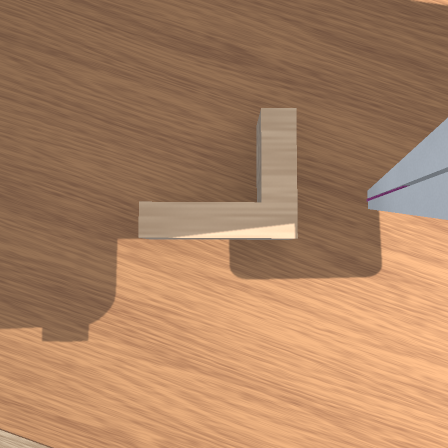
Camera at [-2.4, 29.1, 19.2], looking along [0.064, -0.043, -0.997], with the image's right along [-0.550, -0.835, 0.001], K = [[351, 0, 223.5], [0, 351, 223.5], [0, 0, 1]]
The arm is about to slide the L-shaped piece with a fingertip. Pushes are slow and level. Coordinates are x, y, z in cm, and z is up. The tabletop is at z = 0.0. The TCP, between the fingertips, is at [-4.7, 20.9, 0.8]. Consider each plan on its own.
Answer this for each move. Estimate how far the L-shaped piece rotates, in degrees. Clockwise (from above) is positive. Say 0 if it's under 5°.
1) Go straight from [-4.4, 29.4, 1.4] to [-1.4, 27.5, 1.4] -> 0
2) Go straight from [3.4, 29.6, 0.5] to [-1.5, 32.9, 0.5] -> -39
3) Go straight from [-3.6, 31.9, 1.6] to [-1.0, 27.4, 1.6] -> 0
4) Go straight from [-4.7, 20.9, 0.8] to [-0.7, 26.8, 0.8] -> 0
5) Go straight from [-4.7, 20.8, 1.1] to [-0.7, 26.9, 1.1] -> 0
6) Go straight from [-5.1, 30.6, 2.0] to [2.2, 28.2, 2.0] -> 42
